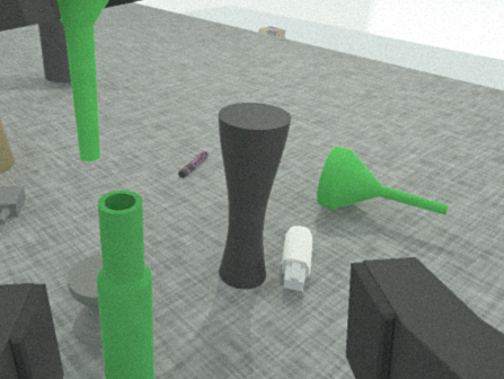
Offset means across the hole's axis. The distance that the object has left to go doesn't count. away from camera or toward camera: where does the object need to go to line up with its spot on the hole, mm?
away from camera, 4.5 mm

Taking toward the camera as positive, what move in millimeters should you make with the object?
-4.5 mm

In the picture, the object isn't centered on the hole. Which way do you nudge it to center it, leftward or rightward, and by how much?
Rightward, 9.3 mm

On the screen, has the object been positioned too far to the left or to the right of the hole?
It has been positioned too far to the left.

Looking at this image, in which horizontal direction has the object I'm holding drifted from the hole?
To the left.
